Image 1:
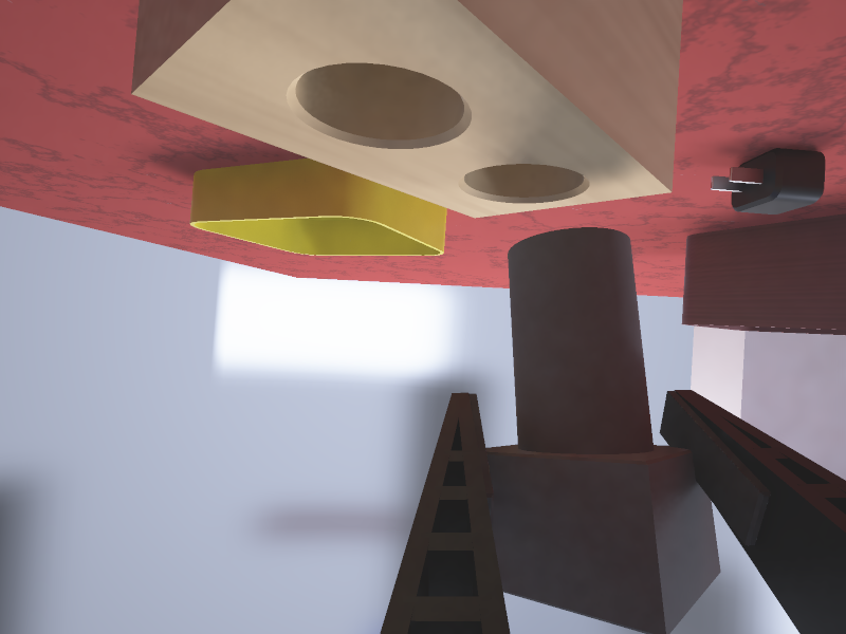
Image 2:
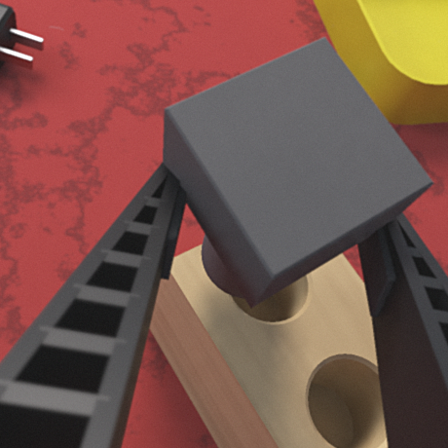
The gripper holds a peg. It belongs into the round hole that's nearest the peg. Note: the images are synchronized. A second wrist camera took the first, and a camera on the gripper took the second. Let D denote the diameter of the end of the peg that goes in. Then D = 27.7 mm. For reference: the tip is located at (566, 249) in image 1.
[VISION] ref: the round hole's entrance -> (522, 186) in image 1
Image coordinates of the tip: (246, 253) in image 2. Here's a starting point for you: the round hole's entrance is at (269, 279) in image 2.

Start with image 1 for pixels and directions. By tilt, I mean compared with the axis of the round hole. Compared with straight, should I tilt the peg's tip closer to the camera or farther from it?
Closer to the camera.
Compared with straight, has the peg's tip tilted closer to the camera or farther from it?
Farther from the camera.
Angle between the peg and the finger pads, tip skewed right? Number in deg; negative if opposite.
0.0
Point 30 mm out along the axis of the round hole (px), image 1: (513, 310)
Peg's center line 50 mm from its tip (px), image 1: (584, 470)
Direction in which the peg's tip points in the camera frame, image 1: [-0.01, -0.98, 0.21]
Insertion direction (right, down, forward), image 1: [0.07, -1.00, 0.03]
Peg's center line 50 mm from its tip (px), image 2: (279, 188)
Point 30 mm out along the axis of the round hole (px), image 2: (299, 237)
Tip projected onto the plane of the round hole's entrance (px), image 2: (235, 273)
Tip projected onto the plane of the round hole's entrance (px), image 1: (570, 188)
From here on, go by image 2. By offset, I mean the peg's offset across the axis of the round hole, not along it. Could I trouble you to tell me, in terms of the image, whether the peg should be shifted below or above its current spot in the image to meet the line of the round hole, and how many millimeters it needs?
Below, 0.9 mm
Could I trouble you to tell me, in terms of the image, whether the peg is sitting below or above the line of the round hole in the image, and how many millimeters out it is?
Above, 0.9 mm
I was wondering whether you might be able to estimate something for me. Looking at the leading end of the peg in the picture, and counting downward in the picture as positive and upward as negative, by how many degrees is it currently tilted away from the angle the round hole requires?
-9.7°
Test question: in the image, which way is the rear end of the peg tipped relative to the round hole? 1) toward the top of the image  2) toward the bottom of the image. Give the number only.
2
